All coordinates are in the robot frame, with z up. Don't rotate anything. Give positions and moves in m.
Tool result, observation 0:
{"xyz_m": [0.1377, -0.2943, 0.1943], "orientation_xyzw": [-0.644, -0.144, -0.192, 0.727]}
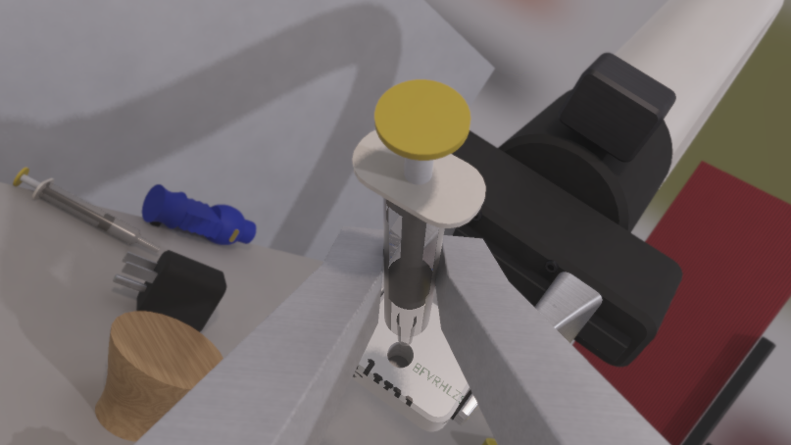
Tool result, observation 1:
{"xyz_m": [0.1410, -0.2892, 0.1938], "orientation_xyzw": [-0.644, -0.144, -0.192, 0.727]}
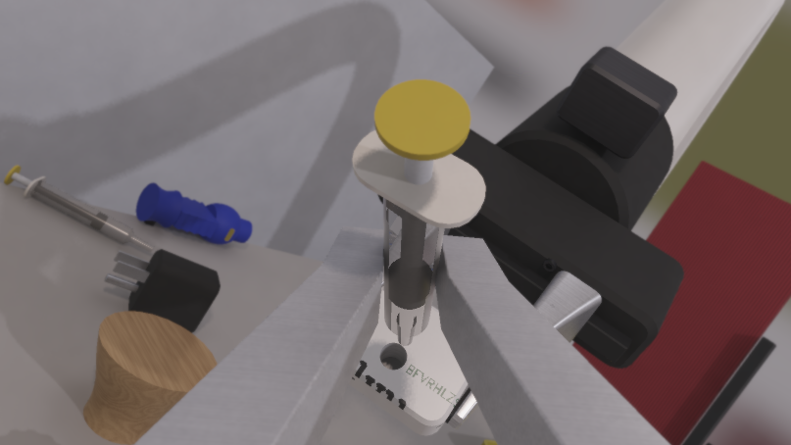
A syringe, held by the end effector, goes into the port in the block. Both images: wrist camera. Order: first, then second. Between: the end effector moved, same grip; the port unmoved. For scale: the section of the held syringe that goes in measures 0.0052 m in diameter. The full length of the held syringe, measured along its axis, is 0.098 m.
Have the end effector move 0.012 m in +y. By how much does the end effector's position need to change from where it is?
[0.0000, 0.0120, 0.0000]

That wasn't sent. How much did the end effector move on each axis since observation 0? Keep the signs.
[0.0033, 0.0051, -0.0005]
